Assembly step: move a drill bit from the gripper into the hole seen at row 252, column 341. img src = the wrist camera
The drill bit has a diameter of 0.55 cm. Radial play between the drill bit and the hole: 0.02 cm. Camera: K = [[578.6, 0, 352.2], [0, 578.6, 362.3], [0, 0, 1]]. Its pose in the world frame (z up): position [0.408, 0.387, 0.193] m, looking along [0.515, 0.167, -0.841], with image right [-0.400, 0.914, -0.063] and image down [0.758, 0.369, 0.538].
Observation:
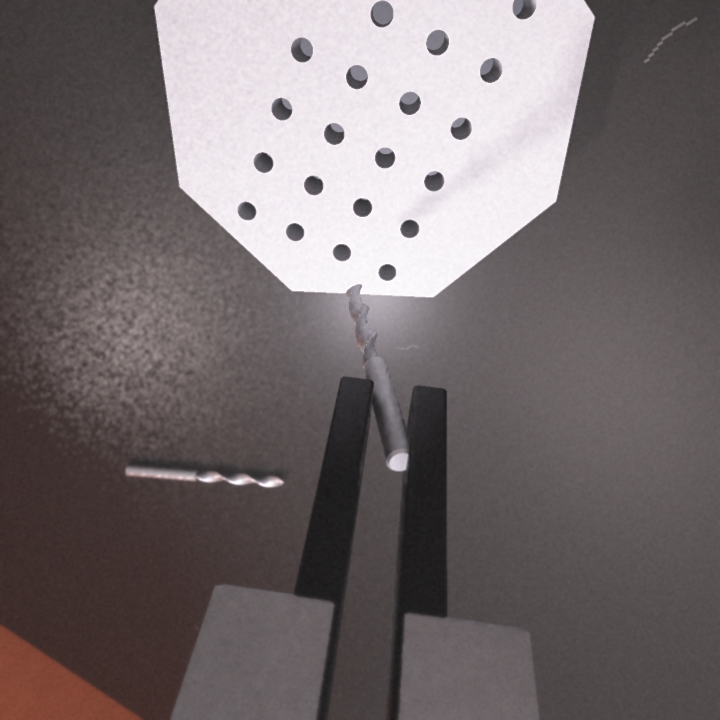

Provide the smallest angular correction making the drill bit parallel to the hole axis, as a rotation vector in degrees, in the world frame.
[10, 3, 0]
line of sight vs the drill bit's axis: 27°

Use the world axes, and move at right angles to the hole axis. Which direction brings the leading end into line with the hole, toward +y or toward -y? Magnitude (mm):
-y, 5.8 mm
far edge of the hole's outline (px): (340, 261)
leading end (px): (353, 289)

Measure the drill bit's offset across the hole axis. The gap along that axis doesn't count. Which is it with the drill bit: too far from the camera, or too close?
Too far from the camera, 2.2 mm.

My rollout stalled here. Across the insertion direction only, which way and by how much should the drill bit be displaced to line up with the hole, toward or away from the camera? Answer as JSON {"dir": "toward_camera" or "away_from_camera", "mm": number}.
{"dir": "toward_camera", "mm": 2.2}
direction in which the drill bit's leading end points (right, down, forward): [-0.12, -0.55, 0.83]

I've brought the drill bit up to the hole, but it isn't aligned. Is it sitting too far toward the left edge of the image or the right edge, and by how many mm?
The right edge, 5.5 mm

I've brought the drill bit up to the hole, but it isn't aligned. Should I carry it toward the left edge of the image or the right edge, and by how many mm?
The left edge, 5.5 mm
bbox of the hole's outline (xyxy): [332, 243, 351, 261]
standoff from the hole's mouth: 20.2 mm

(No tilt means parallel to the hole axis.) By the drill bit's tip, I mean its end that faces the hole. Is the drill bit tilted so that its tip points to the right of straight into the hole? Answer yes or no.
no

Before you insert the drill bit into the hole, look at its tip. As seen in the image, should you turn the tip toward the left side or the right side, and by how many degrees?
The right side, 11 degrees
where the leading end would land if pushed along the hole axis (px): (357, 262)
